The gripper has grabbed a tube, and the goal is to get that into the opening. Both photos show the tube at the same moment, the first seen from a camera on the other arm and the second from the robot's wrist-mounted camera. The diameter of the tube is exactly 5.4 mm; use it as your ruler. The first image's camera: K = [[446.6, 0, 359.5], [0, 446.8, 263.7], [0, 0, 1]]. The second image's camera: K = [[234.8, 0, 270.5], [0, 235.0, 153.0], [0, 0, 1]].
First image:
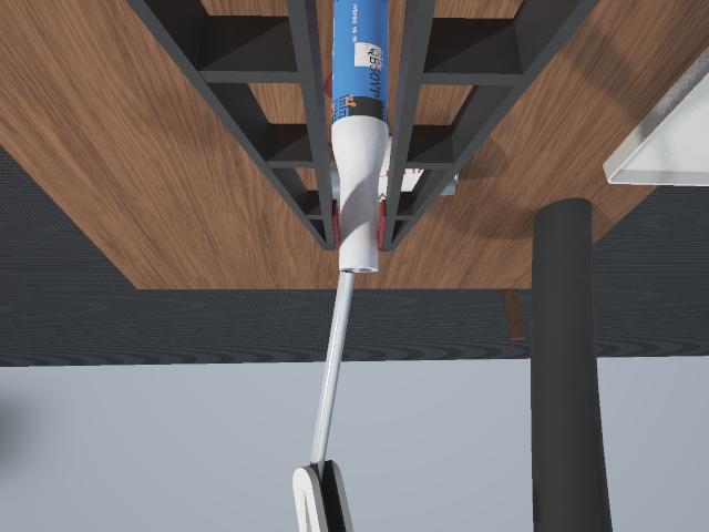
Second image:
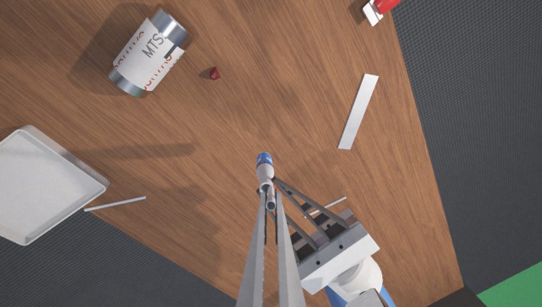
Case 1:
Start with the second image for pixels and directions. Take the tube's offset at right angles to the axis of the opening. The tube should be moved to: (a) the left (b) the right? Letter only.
a

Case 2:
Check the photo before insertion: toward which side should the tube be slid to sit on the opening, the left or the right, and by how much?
The left, 4.5 mm
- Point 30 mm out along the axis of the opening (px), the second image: [267, 202]
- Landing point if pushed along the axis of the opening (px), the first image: [347, 269]

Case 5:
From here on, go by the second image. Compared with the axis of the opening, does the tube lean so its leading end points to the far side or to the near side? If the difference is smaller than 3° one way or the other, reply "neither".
Far side
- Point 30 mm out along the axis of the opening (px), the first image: [357, 354]
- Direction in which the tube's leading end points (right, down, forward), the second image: [0.00, 0.06, 1.00]
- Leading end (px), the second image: [271, 188]
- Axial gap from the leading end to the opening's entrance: 1.0 mm
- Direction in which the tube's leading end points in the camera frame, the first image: [0.16, -0.98, -0.12]
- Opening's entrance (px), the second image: [266, 188]
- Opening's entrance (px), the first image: [358, 270]
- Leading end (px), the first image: [347, 271]

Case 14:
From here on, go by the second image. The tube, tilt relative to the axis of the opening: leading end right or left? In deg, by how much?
Right, 1°
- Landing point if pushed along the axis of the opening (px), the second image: [270, 188]
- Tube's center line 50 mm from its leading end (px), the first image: [326, 403]
